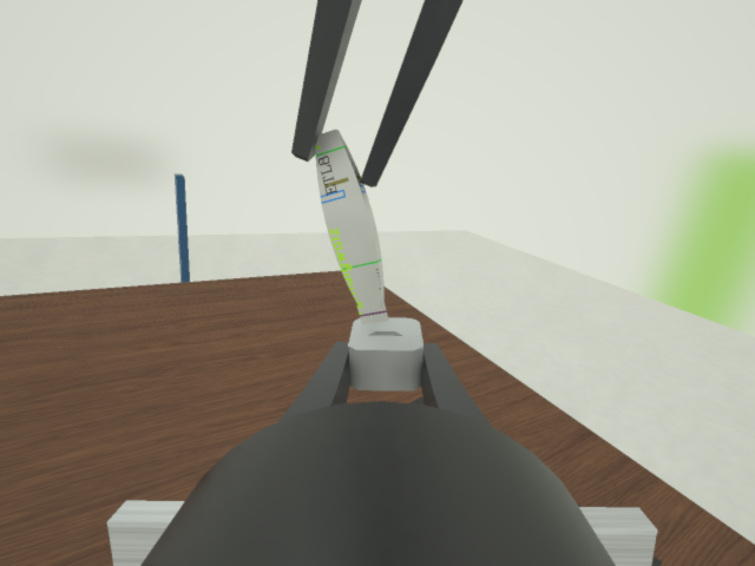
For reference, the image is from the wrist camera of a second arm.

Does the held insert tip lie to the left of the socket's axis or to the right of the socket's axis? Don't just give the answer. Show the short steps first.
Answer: Tip at (376, 322), socket at (385, 333)
Gap along the axis ≈ 3.3 mm
Pushed straight in, it lands at (376, 329)
Its miss has a component of 8.9 px to the left
Scale that way ≈ 2.38 px/mm
Offset = 8.9 / 2.38 = 3.7 mm
Final answer: left
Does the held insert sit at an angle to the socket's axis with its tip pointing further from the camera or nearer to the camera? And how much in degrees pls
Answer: 9° nearer
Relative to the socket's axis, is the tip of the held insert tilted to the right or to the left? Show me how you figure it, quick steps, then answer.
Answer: Tip at (376, 322)
50 mm back along its center line: (345, 205)
If it were straight, that would be at (376, 202)
The difference has a component of 31.8 px to the left
At about 2.55 px/mm, that's 31.8 / 2.55 = 12.5 mm
Its rear end leans asin(12.5 / 50) = 14° that way, so its tip points to the right
Final answer: right
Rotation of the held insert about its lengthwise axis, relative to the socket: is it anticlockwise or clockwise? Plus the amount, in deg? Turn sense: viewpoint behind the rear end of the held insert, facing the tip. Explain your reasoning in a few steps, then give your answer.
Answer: Across its tip, its midline runs from (364, 323) to (388, 320)
Matched to the socket, that would run from (363, 325) to (388, 319)
So it's rolled about 15° clockwise
Final answer: 15° clockwise
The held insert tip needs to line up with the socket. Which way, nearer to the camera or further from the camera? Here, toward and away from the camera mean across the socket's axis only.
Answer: nearer
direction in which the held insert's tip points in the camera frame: [0.24, 0.96, 0.16]
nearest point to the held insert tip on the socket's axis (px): (385, 326)
